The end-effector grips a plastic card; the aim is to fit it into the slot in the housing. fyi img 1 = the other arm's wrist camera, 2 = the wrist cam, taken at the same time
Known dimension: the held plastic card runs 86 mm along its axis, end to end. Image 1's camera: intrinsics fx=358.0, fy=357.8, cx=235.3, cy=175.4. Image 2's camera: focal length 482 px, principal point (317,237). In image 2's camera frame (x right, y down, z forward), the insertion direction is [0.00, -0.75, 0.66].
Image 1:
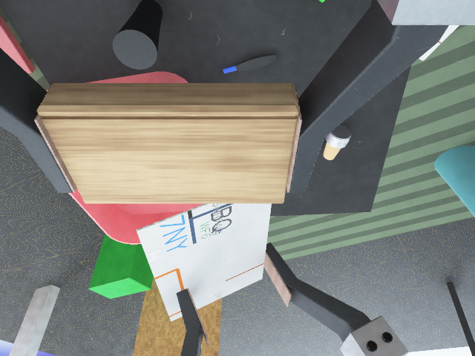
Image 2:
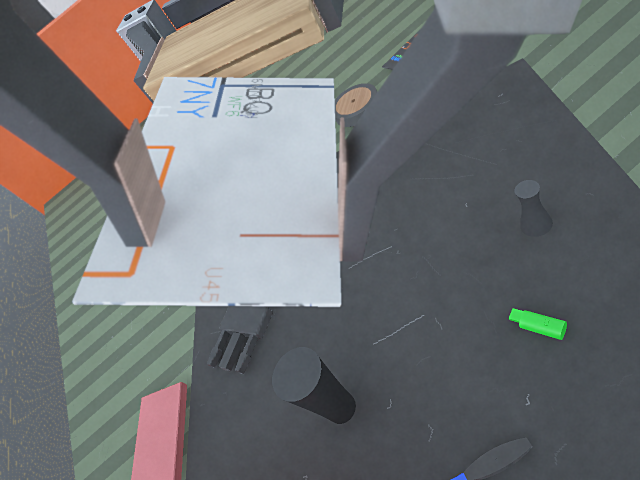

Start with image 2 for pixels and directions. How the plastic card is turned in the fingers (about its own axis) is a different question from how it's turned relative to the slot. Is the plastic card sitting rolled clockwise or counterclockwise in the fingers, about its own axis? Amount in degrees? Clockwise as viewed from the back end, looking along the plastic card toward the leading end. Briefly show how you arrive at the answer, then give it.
Across its leading end, its midline runs from (169,78) to (329,79)
Square in the fingers, that would run from (169,79) to (329,78)
So it's rolled about 1° clockwise
Answer: 1 degree clockwise
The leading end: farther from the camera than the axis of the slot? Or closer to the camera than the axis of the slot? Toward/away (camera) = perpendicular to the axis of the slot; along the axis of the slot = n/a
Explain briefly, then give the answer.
Image 2: leading end at (249,78), slot at (229,65)
Image 1: leading end at (209,202), slot at (185,190)
Let g be the gap along the axis, d the offset away from image 2's camera, and s the offset to the right in image 2
s ≈ 6.9 mm
In image 2 it looks 2.2 mm out along the axis: 0.5 g + 0.86 d - 0.03 s = 2.2
In image 1 it looks 5.8 mm out along the axis: 0.64 g - 0.66 d - 0.39 s = 5.8
Solving: g = 10.1 mm, d = -3.1 mm
Answer: Closer
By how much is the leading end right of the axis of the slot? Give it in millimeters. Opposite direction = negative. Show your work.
Leading end at (249,78), slot at (229,65)
Gap along the axis ≈ 10.1 mm
Pushed straight in, it lands at (252,62)
Its miss has a component of 21.4 px right
Scale that way ≈ 3.08 px/mm
Offset = 21.4 / 3.08 = 6.9 mm
Answer: 6.9
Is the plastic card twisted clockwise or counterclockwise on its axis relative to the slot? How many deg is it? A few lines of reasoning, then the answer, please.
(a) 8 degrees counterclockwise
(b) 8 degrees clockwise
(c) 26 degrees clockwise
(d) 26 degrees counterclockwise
Across its leading end, its midline runs from (169,78) to (329,79)
Matched to the slot, that would run from (184,108) to (321,45)
So it's rolled about 26° clockwise
Answer: c
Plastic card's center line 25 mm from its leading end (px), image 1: (212,239)
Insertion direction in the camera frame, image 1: [0.00, -0.66, -0.75]
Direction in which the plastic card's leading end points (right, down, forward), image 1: [0.00, -0.66, -0.75]
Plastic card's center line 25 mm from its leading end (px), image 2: (240,125)
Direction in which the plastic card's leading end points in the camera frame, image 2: [0.00, -0.75, 0.66]
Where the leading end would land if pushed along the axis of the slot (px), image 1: (207,184)
